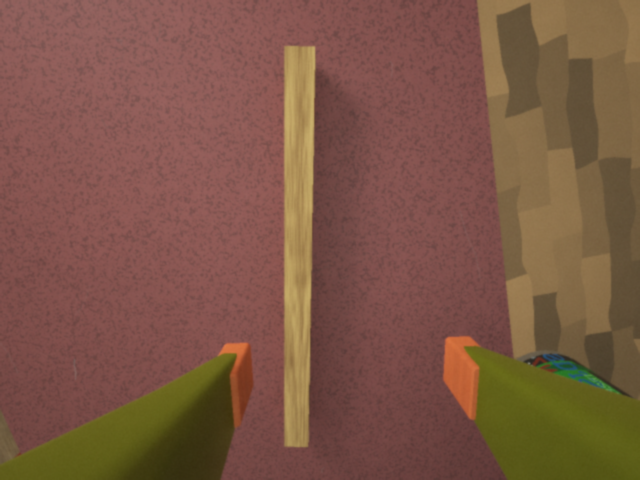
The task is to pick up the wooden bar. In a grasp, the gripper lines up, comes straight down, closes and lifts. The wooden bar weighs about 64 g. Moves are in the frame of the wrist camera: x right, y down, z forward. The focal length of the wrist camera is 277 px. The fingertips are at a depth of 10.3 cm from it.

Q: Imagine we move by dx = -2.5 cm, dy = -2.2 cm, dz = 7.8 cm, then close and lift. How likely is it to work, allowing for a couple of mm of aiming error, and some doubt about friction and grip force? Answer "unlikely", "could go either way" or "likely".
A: could go either way
